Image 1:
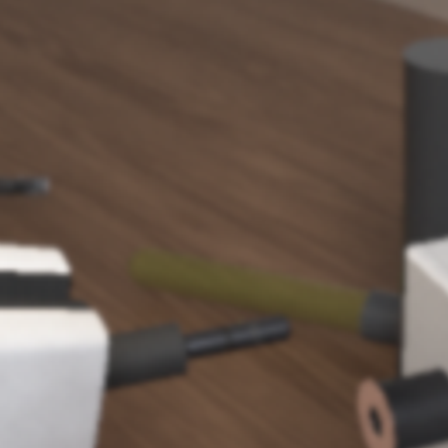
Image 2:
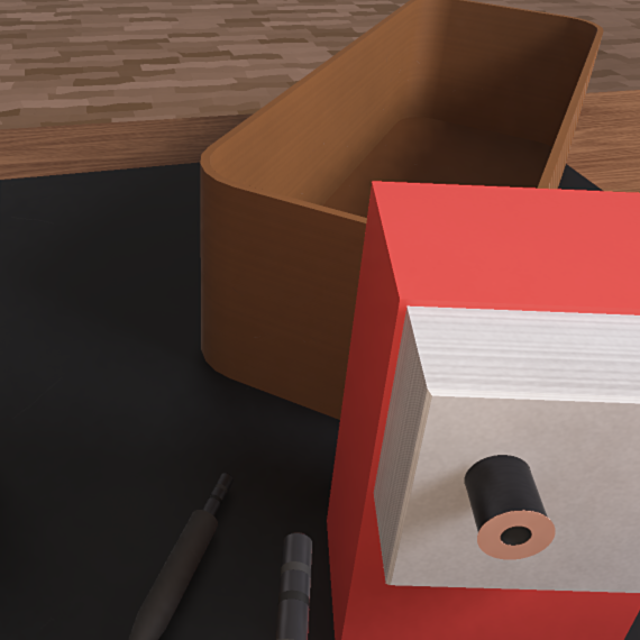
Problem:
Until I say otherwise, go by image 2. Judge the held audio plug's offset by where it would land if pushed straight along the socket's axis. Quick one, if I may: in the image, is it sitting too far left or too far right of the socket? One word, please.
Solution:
left

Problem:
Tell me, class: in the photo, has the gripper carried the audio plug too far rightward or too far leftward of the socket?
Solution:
It has carried it too far leftward.

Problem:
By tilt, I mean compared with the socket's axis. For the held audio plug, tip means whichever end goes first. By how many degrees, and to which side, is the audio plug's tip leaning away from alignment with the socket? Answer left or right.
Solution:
5.2 degrees, right

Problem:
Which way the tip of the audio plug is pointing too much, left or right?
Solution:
It points too much to the right.

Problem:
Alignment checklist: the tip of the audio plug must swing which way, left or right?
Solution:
left
